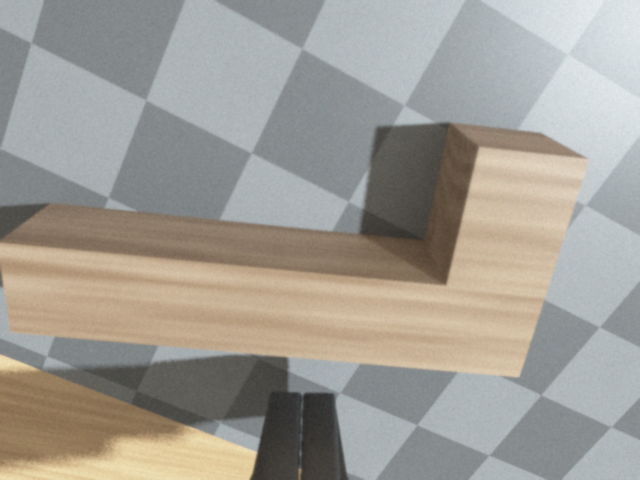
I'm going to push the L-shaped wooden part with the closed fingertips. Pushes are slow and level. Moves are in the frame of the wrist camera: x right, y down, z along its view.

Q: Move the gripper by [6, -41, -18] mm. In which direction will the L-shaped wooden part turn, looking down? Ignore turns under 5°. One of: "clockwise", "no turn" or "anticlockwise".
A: no turn
